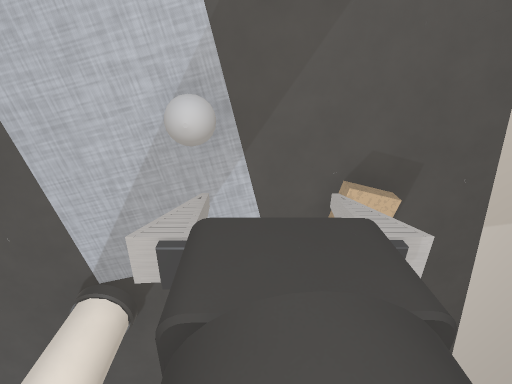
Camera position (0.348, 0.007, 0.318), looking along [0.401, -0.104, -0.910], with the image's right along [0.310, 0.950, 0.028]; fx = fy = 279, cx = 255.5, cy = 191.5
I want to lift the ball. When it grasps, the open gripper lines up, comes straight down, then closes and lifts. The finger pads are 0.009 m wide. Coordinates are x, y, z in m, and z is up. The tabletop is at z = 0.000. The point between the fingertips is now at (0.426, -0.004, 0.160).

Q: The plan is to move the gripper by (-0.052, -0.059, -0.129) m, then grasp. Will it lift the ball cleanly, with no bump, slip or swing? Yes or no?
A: Yes
